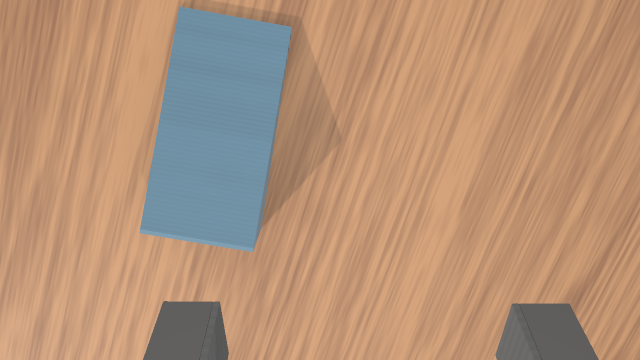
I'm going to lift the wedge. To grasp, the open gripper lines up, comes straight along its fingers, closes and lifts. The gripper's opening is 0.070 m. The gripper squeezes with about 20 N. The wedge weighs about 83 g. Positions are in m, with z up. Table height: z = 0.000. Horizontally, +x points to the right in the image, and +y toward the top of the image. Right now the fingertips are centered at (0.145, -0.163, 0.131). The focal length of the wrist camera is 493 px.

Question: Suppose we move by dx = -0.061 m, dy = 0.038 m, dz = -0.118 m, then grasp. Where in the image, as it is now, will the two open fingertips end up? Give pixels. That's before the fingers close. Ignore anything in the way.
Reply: (139, 117) and (289, 117)

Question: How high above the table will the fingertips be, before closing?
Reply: 0.014 m

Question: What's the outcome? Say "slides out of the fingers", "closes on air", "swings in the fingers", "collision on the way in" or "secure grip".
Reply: secure grip
